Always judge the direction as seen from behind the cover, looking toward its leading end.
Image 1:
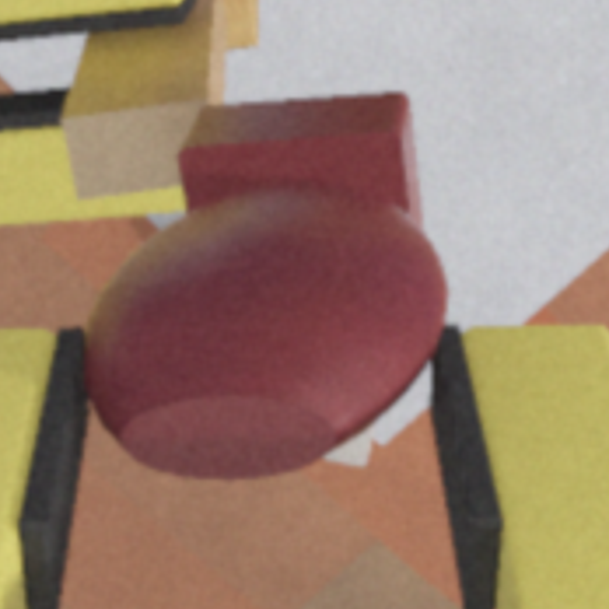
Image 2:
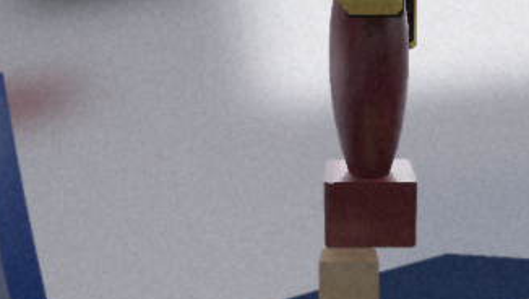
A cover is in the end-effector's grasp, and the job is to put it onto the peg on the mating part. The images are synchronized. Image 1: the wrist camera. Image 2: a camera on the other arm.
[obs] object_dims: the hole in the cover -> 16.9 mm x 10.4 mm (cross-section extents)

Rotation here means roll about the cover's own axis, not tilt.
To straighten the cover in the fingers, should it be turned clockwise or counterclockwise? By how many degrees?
7° clockwise

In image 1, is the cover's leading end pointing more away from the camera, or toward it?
Away
